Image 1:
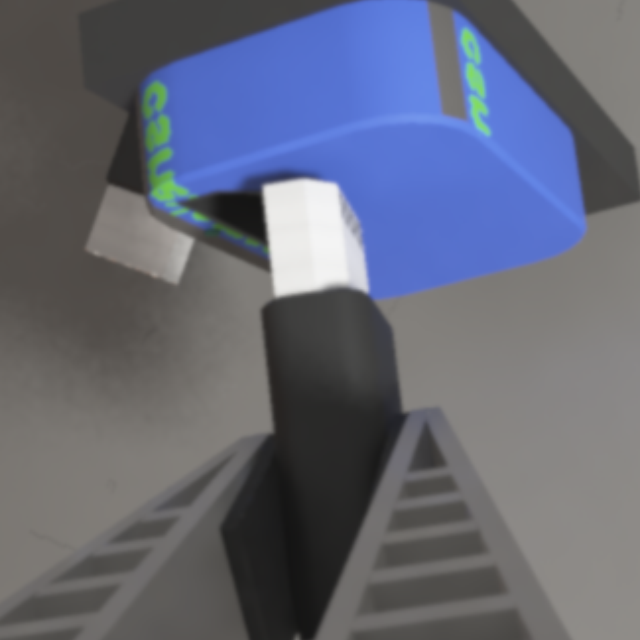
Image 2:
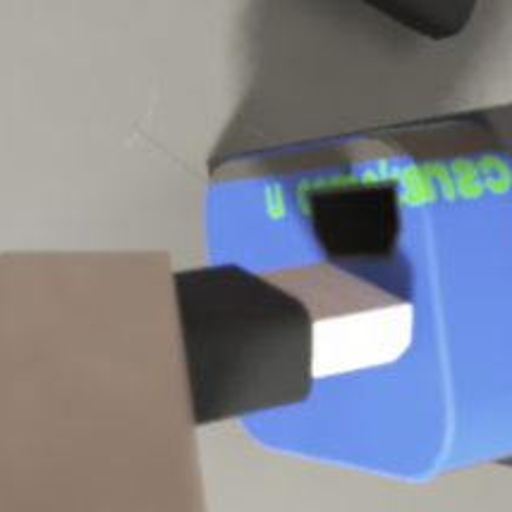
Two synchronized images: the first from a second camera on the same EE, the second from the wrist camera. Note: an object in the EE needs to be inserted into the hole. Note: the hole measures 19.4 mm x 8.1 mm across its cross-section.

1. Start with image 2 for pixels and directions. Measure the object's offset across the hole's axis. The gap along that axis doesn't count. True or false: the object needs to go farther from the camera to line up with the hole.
True

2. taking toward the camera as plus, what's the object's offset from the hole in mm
+3.7 mm

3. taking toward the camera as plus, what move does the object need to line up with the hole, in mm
-3.7 mm

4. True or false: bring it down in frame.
False

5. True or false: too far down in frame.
True

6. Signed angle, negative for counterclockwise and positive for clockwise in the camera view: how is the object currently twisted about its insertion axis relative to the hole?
17°

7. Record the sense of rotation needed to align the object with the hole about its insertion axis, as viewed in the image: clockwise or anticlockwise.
anticlockwise

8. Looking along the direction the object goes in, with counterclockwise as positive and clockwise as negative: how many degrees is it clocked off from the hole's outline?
-17°
